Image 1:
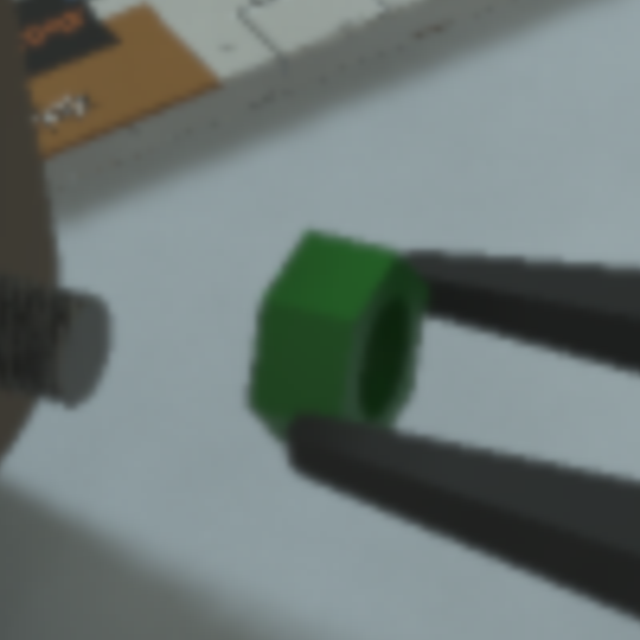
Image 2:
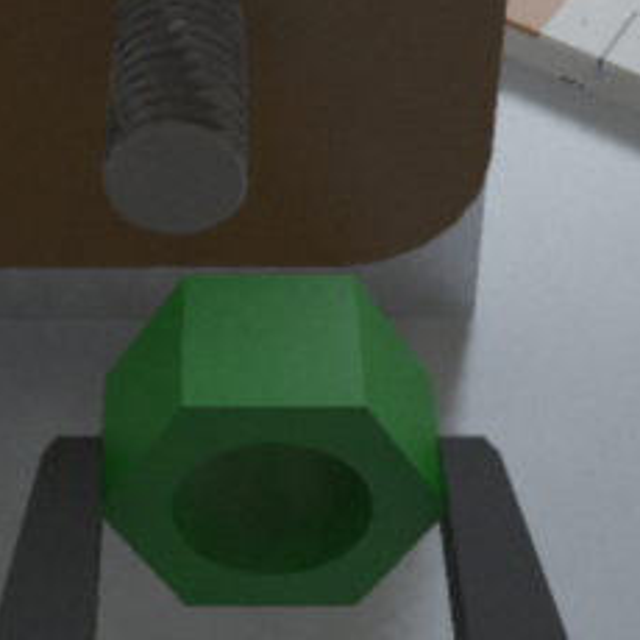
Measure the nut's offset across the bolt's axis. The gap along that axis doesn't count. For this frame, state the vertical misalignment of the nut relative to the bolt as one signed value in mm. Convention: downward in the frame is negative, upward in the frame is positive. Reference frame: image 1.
+5.3 mm

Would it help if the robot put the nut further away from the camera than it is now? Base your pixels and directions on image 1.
No
